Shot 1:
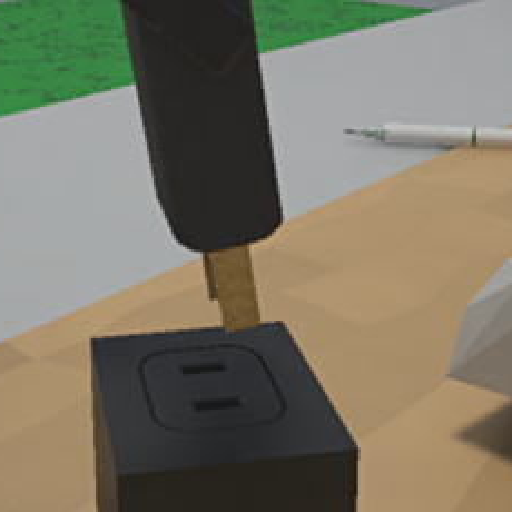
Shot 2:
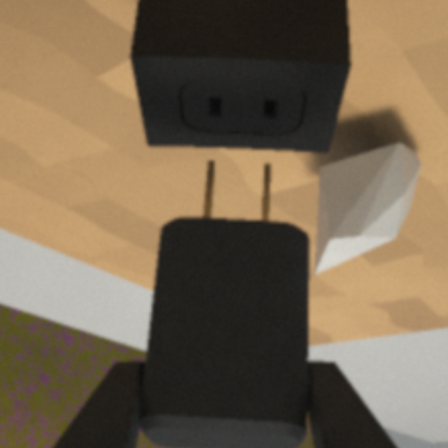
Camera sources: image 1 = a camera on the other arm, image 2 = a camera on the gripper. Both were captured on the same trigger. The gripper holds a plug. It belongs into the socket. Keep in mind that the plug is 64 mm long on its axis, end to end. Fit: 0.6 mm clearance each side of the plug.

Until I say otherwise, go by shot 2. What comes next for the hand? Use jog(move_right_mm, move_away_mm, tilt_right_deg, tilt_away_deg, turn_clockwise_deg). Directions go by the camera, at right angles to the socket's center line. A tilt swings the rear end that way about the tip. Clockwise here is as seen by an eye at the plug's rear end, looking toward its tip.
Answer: jog(0.1, -4.5, 1, 9, 0)
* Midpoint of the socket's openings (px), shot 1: [209, 385]
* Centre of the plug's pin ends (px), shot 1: [234, 311]
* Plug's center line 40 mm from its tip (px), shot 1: [197, 93]
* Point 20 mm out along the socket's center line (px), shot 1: [208, 280]
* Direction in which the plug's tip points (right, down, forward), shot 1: [0.16, 0.94, 0.29]
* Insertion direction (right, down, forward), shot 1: [0.01, 0.97, 0.25]
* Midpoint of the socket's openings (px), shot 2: [242, 108]
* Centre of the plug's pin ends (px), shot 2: [239, 169]
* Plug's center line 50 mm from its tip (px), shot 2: [226, 374]
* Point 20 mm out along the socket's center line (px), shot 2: [239, 184]
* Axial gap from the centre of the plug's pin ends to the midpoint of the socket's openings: 13.8 mm
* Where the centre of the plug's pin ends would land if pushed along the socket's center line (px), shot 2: [241, 118]
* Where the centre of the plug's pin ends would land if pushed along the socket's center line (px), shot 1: [234, 383]

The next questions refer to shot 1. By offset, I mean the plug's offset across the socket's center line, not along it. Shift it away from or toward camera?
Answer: Toward
